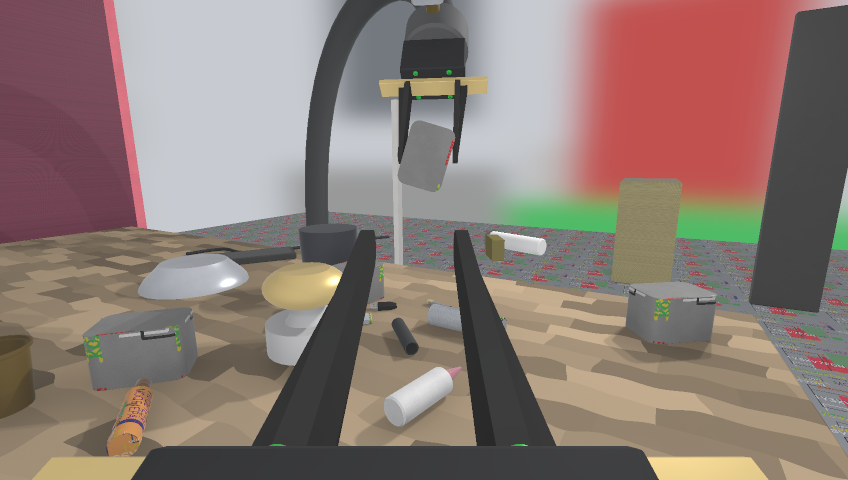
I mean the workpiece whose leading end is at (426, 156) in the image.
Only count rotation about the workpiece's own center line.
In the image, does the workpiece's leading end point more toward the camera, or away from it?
toward
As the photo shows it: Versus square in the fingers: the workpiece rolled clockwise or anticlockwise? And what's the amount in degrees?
clockwise, 17°
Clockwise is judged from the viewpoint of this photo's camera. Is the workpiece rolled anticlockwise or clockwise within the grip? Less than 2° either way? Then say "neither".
clockwise
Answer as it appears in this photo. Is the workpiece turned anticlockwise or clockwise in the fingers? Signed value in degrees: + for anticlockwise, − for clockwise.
-17
